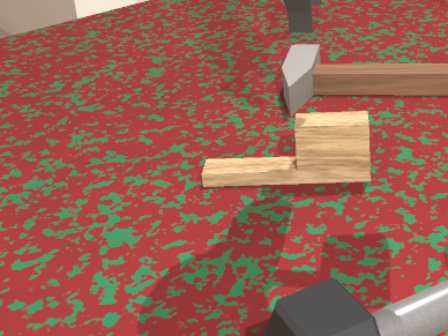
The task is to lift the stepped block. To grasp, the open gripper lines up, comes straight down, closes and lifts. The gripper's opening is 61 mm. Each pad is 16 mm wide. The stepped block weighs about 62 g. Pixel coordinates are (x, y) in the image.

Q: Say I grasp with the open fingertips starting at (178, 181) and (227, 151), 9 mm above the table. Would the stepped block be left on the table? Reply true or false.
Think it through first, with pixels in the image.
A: Way in: clear.
The fingers overlap it by 3 mm from their tips.
They meet a corner or a slope.
That's too steep for friction to hold.
Answer: true
